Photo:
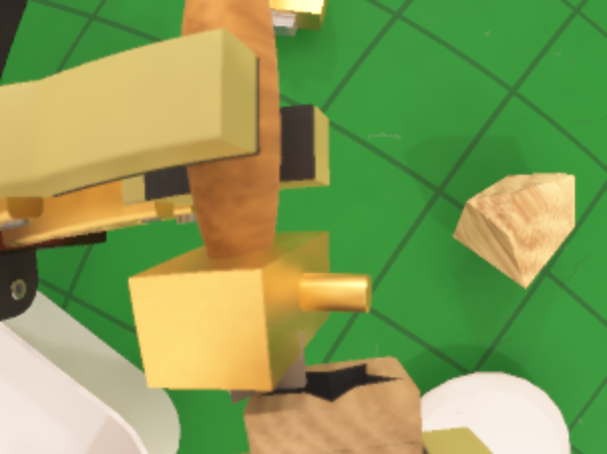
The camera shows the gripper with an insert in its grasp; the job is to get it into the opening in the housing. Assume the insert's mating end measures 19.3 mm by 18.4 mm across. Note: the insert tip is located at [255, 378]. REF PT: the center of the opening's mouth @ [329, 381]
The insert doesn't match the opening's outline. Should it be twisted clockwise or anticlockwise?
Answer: anticlockwise
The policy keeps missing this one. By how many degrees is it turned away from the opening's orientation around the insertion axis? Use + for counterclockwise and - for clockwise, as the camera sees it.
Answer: -15.1°
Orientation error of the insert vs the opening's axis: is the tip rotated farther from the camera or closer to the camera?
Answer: Farther
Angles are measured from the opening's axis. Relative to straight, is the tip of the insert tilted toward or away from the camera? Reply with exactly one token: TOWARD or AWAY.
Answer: AWAY
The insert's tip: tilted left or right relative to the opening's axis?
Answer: Left
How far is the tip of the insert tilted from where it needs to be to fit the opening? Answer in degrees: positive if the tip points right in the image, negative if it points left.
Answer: -2.8°
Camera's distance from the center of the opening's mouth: 8.7 cm
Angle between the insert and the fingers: 91.5 deg
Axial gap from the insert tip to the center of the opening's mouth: 2 mm
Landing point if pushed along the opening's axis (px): [257, 390]
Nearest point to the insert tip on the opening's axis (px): [327, 369]
